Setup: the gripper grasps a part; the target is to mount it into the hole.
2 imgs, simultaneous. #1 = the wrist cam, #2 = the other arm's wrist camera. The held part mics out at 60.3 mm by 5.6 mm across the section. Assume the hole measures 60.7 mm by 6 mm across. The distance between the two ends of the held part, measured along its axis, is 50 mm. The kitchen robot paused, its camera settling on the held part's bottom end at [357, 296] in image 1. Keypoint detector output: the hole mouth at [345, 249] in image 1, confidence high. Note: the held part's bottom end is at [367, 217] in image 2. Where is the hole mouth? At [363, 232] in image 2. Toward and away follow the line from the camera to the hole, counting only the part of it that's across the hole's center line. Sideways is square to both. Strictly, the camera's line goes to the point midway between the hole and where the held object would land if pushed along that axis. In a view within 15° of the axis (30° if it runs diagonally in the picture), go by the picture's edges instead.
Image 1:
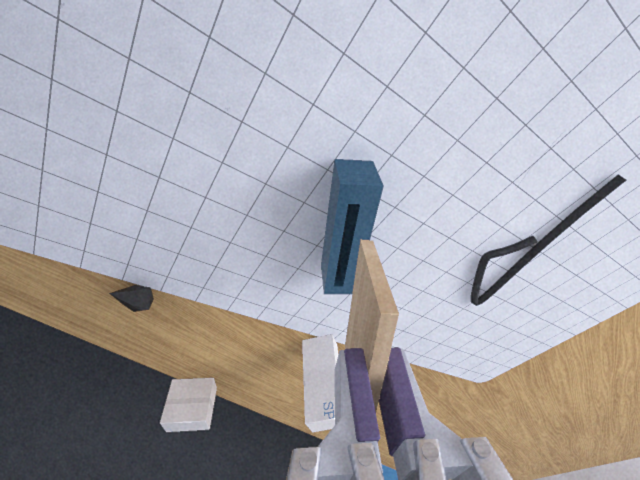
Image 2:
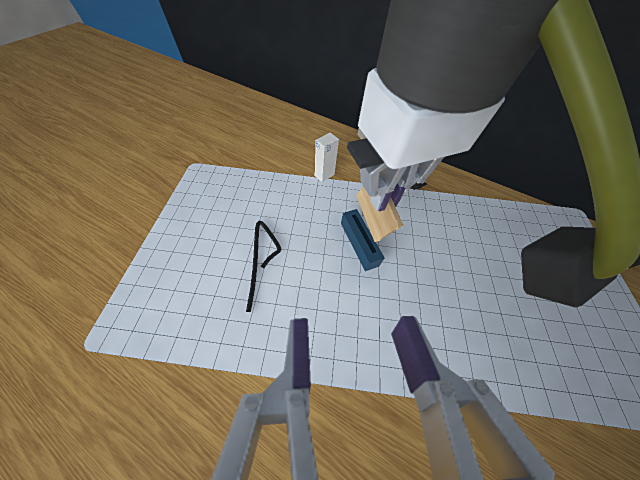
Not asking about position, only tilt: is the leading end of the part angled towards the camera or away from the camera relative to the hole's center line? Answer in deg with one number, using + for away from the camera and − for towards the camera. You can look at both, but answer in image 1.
+16
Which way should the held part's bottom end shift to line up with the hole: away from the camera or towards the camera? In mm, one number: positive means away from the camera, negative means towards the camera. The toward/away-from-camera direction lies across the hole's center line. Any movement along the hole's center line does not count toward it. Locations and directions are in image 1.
-1.9
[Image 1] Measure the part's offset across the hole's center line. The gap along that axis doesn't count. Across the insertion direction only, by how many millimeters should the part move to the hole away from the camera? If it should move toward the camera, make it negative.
-1.9 mm
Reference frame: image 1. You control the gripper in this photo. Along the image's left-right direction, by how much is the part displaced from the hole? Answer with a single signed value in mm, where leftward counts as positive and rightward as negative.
-1.5 mm
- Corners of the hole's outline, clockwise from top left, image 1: [348, 203], [360, 204], [343, 286], [333, 286]
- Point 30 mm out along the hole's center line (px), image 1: [353, 292]
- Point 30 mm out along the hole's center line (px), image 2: [368, 219]
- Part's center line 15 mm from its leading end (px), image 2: [372, 212]
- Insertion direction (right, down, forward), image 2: [-0.04, 0.51, 0.86]
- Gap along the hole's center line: 31.5 mm
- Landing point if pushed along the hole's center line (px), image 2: [361, 232]
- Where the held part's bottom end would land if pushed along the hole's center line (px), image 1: [348, 251]
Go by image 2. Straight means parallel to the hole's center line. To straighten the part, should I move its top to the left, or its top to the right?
Top to the left
